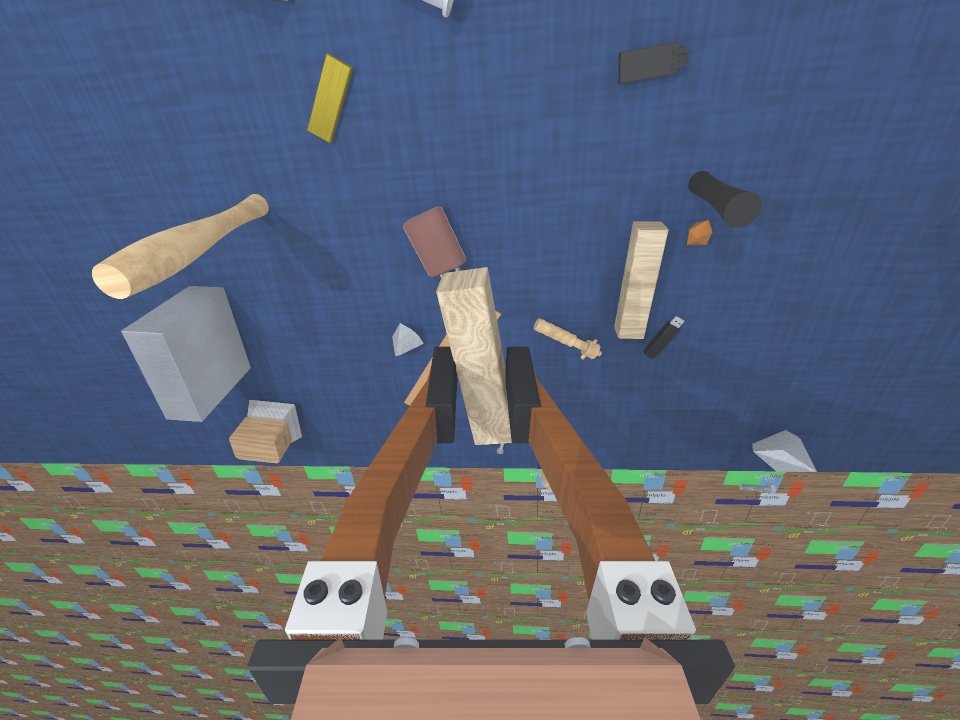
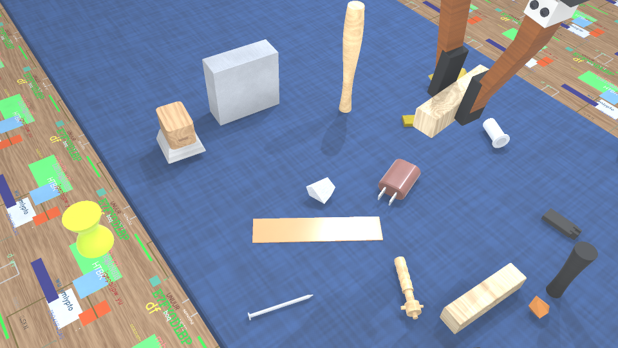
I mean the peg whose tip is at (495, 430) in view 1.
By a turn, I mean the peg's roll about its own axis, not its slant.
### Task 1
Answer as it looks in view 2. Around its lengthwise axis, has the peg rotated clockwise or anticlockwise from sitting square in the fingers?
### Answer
Anticlockwise
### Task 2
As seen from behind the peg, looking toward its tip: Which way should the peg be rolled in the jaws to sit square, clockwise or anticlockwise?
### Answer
Anticlockwise
